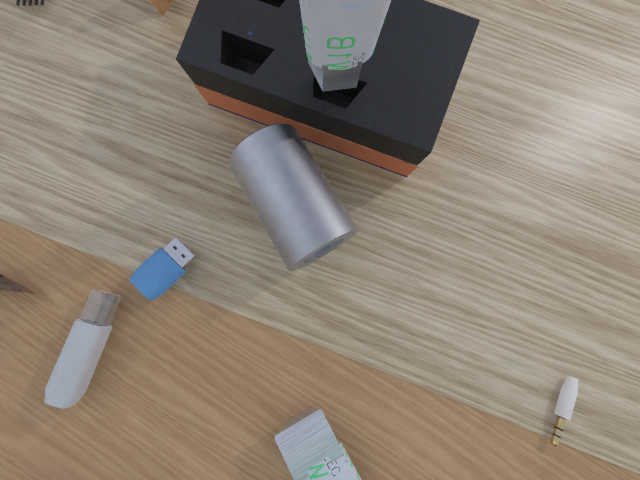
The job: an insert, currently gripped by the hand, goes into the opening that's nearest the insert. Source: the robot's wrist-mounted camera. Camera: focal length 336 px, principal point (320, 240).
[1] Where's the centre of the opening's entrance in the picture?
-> (335, 87)
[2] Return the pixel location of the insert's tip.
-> (337, 75)
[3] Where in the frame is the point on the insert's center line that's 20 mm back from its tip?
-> (340, 48)
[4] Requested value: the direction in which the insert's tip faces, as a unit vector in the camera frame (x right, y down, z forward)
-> [0.00, 0.00, 1.00]
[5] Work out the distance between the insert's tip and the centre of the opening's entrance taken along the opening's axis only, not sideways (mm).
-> 5.8
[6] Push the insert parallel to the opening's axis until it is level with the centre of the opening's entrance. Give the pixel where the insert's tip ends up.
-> (337, 81)
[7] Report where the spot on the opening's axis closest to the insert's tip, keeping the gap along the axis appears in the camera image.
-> (335, 81)
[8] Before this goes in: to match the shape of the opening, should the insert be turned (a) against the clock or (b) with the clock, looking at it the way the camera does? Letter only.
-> b
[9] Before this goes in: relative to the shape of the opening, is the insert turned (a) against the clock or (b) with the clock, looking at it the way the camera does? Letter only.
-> a
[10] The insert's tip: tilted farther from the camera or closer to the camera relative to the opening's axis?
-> Farther
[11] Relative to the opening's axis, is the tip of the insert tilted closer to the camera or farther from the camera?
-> Farther
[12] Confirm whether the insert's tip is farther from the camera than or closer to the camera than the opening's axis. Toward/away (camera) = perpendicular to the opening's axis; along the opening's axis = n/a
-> Farther
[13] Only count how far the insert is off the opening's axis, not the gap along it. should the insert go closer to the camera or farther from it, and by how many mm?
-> closer to the camera, 2.8 mm
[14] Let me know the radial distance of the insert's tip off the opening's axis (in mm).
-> 2.9
